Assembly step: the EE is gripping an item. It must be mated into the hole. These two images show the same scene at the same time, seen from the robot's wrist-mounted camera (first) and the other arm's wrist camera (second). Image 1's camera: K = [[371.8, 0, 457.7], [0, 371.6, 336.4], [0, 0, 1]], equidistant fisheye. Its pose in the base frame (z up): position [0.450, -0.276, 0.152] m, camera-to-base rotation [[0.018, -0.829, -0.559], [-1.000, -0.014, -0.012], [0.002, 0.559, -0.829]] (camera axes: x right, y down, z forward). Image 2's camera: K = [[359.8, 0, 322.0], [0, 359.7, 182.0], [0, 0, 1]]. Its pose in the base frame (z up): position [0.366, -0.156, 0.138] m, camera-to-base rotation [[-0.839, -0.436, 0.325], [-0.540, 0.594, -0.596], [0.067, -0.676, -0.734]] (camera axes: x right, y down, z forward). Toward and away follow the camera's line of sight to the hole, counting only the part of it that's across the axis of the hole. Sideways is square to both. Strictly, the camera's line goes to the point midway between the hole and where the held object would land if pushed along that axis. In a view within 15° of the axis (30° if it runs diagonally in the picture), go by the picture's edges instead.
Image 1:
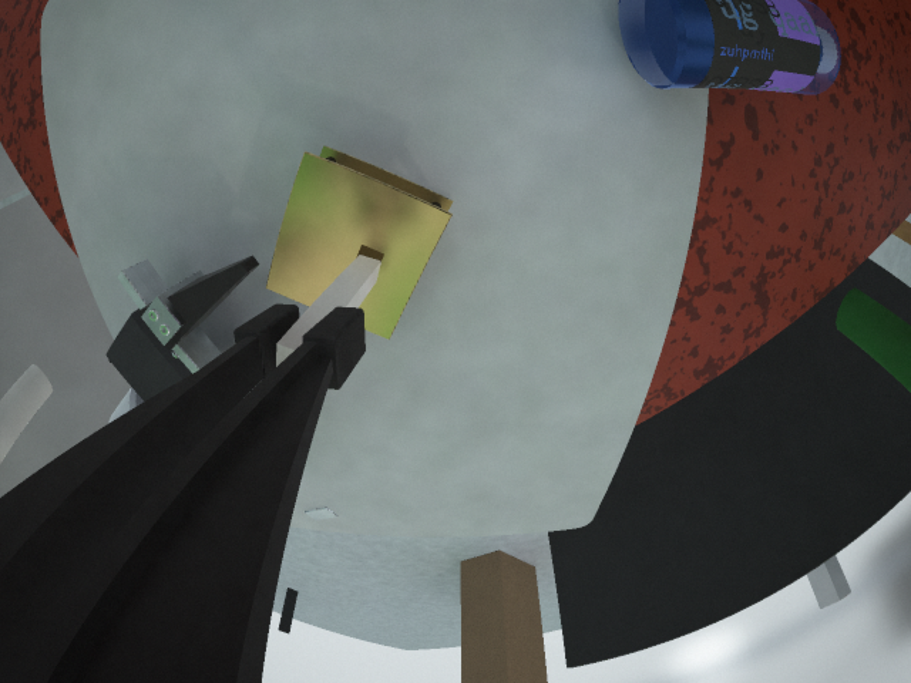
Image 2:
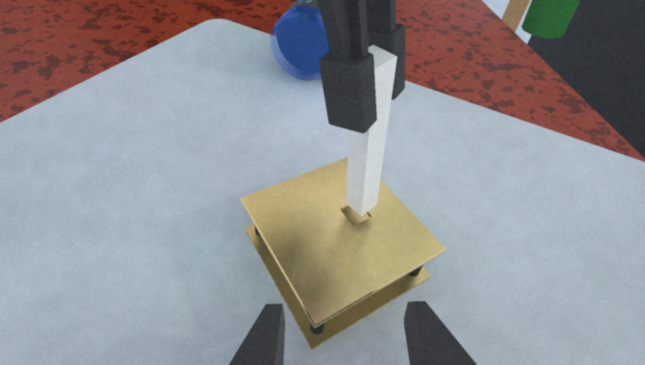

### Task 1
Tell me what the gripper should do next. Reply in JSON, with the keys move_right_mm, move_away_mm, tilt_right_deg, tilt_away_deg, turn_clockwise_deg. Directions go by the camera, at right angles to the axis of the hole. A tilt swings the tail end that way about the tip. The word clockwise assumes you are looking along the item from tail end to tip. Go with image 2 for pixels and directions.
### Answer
{"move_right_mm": -1.4, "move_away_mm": -0.5, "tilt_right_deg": 5, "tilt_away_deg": 2, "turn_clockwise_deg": 10}
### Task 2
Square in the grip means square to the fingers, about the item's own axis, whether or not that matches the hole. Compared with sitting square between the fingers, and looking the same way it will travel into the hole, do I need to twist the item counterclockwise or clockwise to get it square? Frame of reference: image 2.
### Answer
counterclockwise
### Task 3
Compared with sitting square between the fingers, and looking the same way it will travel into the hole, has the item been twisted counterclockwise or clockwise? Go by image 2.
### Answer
clockwise
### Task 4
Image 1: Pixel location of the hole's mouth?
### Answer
[368, 259]
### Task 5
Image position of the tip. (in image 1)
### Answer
[368, 268]
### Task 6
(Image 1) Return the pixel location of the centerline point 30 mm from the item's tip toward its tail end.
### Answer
[340, 302]
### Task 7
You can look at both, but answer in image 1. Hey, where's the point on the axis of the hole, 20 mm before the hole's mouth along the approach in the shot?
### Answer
[356, 282]
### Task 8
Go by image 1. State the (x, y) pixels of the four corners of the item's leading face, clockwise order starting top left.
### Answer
[359, 254], [381, 261], [376, 281], [355, 275]
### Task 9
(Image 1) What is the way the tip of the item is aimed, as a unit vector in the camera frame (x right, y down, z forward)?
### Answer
[0.06, -0.50, 0.86]
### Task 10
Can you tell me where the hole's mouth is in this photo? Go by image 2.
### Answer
[355, 212]
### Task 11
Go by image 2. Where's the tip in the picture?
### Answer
[361, 204]
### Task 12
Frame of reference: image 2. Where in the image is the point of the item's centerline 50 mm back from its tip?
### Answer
[370, 97]
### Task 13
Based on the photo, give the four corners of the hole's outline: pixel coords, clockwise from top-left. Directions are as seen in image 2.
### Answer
[339, 209], [358, 200], [372, 216], [352, 225]
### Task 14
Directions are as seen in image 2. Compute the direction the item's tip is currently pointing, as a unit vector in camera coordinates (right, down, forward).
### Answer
[0.03, 0.66, 0.75]
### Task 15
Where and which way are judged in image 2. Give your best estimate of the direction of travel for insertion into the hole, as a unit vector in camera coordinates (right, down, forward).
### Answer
[-0.07, 0.68, 0.73]
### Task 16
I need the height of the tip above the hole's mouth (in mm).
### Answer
5.5 mm
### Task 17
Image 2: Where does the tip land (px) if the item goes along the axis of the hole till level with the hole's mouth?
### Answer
[359, 212]
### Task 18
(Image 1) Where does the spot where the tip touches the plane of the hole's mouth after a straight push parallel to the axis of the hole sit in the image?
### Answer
[371, 262]
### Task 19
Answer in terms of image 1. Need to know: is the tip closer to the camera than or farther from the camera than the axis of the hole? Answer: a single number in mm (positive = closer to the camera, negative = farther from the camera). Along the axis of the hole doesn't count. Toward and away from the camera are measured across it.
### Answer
-0.5
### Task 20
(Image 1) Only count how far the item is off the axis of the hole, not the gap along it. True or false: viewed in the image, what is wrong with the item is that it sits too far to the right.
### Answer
True
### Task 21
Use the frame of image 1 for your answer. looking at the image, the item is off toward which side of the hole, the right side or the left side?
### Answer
the right side
